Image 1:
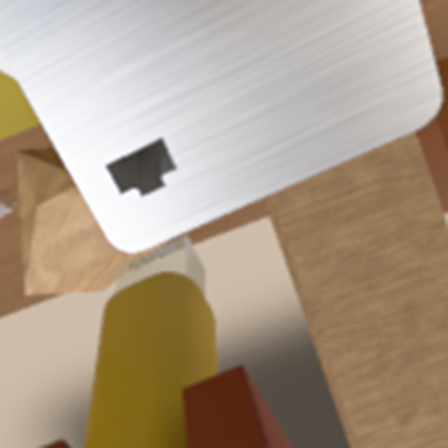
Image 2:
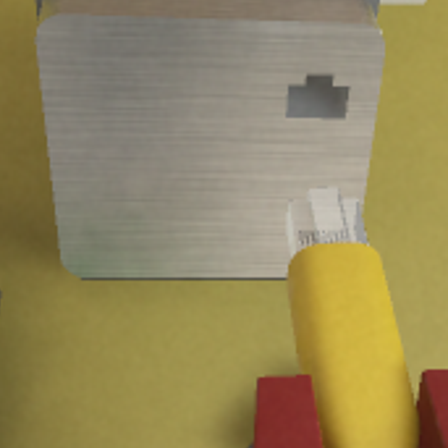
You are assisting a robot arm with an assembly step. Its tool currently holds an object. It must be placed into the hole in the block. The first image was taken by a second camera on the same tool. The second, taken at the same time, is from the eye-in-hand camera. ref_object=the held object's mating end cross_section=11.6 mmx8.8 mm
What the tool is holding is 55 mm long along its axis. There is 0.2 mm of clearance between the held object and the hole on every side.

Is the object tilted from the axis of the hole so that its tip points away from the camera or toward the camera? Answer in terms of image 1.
away
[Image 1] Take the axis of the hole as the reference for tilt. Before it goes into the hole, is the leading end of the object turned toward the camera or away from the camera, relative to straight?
away
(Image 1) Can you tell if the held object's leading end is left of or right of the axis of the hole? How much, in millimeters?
right, 3.0 mm
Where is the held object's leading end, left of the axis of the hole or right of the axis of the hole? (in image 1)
right
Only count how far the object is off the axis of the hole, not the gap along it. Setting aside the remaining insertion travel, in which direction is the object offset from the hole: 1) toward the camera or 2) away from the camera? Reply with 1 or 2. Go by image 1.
1
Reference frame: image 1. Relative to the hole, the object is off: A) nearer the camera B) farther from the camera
A
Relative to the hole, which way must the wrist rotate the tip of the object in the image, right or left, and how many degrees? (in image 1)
Left, 3 degrees
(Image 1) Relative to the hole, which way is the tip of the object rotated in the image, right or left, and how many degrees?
Right, 3 degrees
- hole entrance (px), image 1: (140, 167)
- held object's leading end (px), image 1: (161, 267)
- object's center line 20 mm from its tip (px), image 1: (158, 337)
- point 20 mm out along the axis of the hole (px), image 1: (141, 222)
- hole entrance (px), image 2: (317, 102)
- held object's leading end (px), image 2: (321, 213)
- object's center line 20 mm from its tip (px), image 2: (337, 295)
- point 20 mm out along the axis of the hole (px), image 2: (330, 156)
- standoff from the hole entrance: 37.3 mm
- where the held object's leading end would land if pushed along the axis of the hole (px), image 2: (298, 105)
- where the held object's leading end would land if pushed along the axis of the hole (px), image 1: (156, 155)
